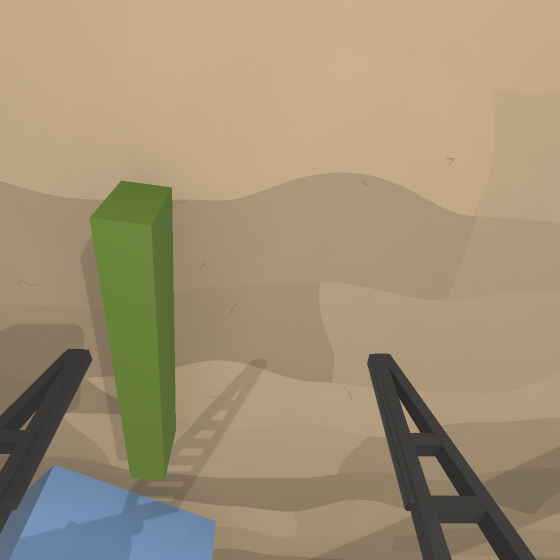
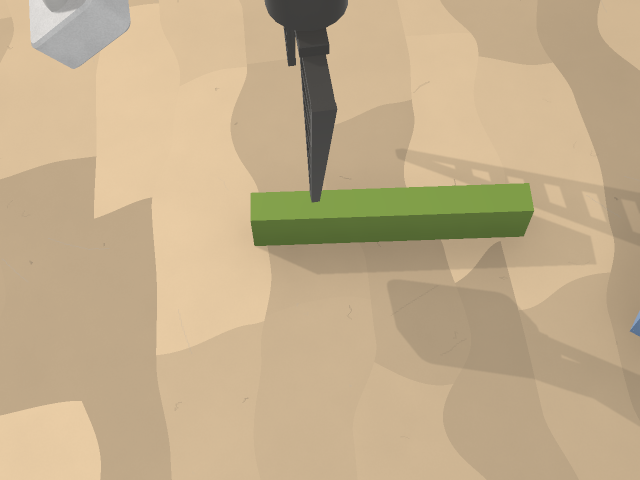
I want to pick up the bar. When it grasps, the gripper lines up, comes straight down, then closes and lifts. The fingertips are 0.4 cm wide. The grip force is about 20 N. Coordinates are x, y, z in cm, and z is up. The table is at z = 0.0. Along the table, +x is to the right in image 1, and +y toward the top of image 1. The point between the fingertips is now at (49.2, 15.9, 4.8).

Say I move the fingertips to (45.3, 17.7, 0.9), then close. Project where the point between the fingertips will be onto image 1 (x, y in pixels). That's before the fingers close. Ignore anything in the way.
(121, 236)

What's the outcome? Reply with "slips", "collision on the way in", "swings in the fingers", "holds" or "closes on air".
holds
